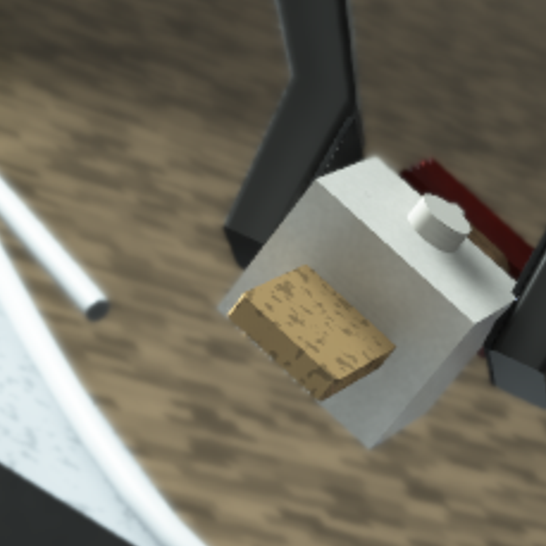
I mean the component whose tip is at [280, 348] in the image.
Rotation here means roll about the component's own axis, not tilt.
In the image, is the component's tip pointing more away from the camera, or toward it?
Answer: Toward
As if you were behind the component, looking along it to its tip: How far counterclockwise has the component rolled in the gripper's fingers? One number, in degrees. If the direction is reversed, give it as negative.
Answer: +18
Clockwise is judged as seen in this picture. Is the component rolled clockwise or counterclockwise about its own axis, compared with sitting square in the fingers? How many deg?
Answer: Clockwise, 18 degrees
